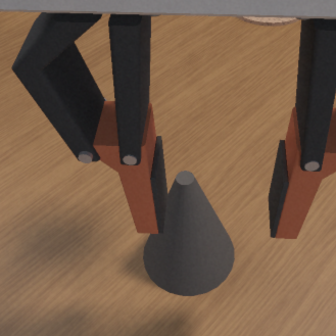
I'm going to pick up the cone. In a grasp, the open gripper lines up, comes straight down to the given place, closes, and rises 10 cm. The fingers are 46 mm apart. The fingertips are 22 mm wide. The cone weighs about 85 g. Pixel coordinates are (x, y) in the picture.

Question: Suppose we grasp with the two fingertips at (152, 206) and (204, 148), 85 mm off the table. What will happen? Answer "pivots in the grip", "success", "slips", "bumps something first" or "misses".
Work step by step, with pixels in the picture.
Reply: Way in: clear.
Between the pads: nothing. They close 5 mm short of it.
Answer: misses
